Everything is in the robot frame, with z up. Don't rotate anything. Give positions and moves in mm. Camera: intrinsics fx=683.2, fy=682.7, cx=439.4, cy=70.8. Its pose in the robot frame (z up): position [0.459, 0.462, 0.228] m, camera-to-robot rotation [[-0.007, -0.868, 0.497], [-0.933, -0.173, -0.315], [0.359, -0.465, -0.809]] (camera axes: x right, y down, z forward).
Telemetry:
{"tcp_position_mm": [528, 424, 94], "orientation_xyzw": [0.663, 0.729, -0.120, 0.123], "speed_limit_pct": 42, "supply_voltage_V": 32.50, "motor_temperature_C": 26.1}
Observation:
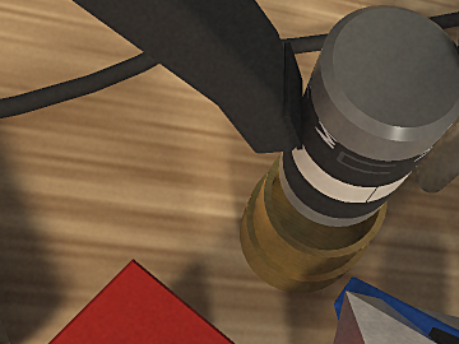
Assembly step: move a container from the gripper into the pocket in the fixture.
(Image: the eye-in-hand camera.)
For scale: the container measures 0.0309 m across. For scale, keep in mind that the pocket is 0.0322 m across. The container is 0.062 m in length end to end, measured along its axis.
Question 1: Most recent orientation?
[0.663, 0.729, -0.120, 0.123]

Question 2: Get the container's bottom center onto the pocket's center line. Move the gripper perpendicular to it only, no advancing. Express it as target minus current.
[-1, -1, 0]
